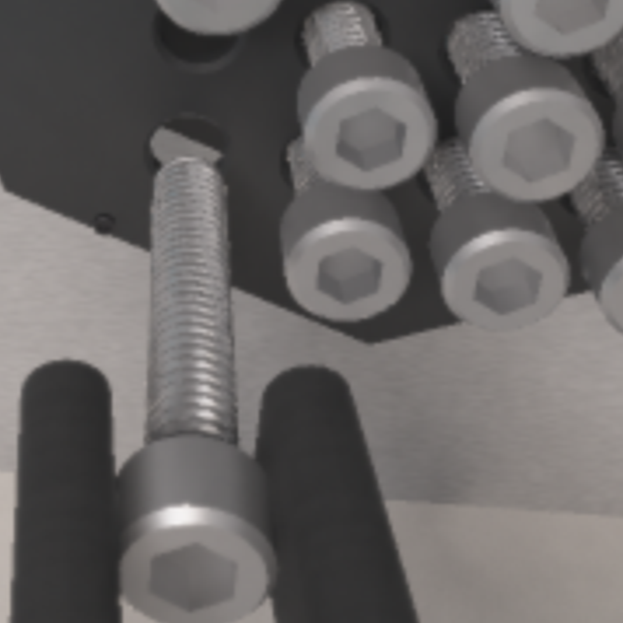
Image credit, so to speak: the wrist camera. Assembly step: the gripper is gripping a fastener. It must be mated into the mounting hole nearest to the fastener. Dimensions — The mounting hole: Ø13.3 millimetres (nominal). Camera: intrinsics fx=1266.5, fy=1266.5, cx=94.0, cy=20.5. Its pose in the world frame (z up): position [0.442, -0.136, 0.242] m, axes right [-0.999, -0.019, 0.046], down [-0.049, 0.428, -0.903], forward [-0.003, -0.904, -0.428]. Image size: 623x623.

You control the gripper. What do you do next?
It's lined up and straight, so guide it straight in.
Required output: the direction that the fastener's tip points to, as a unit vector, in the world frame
[-0.04, -1.00, 0.00]
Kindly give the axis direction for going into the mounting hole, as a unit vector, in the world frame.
[-0.03, -1.00, 0.00]
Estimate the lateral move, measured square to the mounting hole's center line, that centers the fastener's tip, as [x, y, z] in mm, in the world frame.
[0.0, 0.0, 0.3]
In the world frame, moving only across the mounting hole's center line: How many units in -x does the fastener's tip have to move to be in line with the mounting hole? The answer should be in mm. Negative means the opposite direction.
0.0
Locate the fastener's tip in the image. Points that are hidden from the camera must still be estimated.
(189, 184)
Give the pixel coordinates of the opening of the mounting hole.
(188, 153)
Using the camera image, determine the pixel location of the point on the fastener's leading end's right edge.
(224, 184)
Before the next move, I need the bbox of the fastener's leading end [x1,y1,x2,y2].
[154, 155, 224, 214]
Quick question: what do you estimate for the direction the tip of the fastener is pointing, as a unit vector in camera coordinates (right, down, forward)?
[0.06, -0.43, 0.90]
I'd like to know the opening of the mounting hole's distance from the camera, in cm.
22.0 cm
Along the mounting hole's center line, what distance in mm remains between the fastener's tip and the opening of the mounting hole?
9.5 mm
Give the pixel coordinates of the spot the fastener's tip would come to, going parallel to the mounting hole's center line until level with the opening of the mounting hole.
(188, 155)
